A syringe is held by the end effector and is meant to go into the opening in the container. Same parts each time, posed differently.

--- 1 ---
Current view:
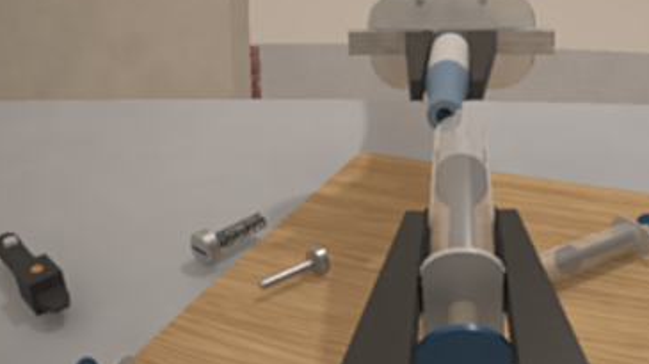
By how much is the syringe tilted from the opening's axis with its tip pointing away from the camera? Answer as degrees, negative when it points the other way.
-8
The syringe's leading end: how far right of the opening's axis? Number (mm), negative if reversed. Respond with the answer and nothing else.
5.6
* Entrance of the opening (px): (444, 115)
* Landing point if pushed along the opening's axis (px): (460, 103)
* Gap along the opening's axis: 11.2 mm

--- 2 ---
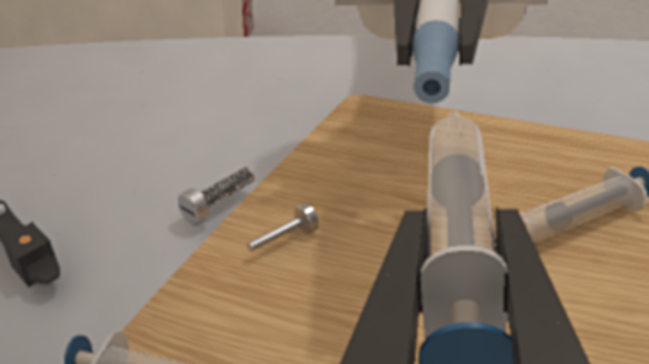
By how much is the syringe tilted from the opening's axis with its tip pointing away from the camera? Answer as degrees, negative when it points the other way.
1
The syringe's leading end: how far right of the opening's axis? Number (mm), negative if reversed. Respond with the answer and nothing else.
8.1
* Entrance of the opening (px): (431, 87)
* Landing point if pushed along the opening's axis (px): (454, 106)
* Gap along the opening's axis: 6.5 mm

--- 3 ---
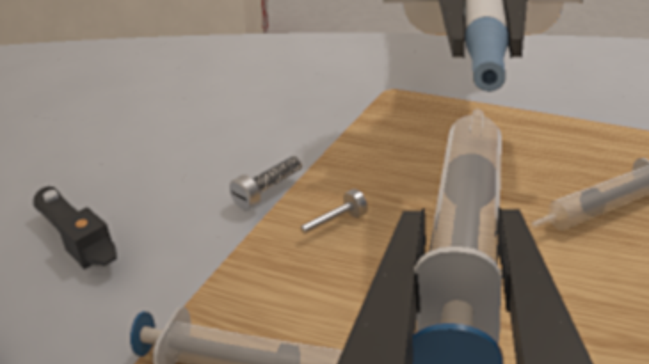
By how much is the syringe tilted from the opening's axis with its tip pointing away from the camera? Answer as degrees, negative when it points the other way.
0
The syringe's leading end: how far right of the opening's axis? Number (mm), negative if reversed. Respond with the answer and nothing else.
-4.9
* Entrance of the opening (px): (489, 77)
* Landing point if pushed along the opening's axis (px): (476, 82)
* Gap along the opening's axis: 27.0 mm

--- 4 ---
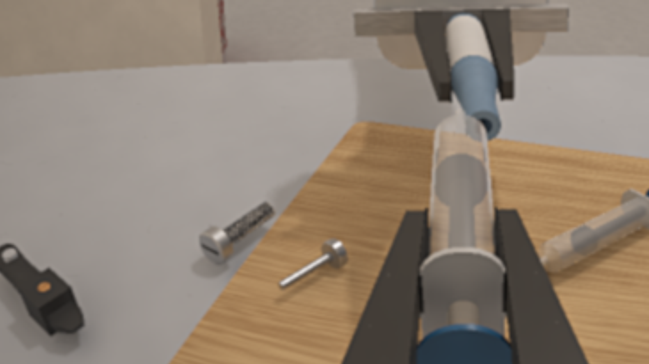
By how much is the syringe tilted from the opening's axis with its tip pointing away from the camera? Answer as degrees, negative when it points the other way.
0
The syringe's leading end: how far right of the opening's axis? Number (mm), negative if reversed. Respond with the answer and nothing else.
-7.0
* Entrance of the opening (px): (483, 126)
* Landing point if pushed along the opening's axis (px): (460, 113)
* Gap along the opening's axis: 0.2 mm

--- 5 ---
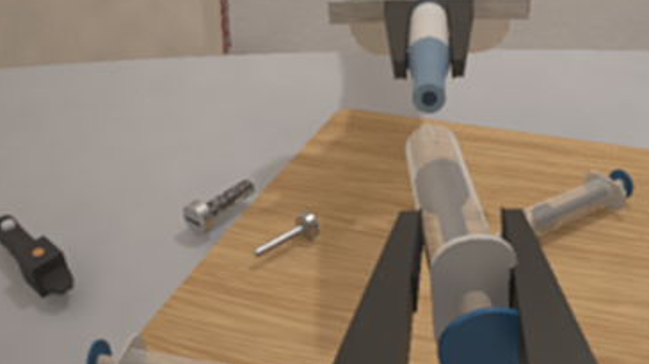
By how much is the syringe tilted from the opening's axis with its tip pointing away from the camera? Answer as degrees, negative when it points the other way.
3
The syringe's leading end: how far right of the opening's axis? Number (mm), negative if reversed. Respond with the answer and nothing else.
-1.2
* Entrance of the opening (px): (429, 98)
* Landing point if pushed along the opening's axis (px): (425, 97)
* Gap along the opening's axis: 25.3 mm

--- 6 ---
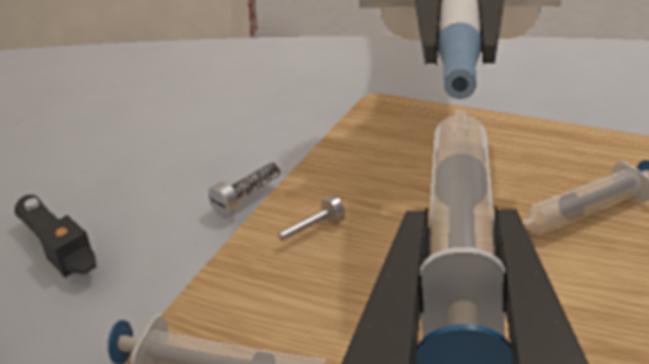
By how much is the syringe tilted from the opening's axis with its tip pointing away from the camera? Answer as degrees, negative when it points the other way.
0
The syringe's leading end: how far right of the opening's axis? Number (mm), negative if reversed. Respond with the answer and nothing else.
0.0
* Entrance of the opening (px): (460, 84)
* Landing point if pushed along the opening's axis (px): (460, 84)
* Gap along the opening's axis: 24.8 mm

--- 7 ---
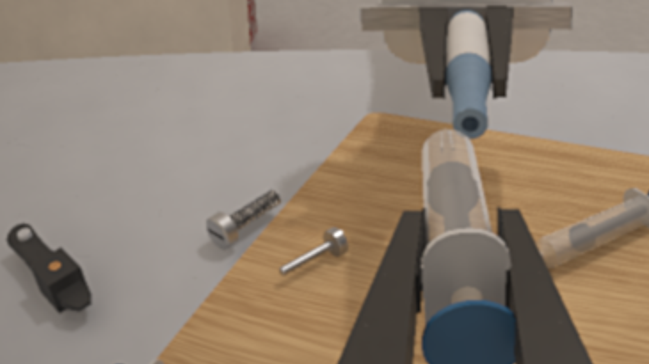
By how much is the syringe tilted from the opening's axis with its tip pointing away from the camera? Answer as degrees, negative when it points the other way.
6
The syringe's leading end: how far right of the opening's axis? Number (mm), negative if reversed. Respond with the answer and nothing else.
-8.7
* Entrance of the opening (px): (470, 124)
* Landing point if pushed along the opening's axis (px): (445, 124)
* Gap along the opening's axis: 6.6 mm

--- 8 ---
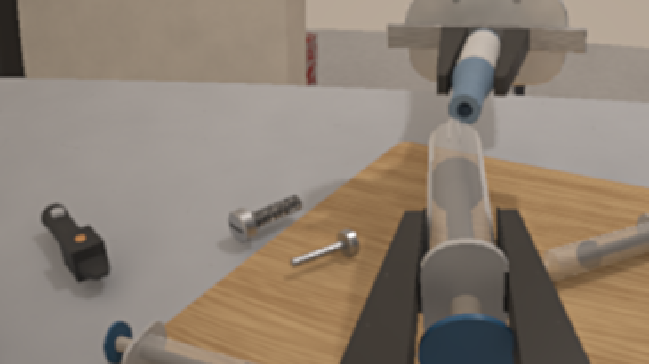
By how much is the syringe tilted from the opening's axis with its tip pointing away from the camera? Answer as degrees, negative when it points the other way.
-2
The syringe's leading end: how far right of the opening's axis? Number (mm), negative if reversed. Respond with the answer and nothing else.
-2.5
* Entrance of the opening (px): (464, 110)
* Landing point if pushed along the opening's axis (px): (460, 101)
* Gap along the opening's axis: 23.3 mm
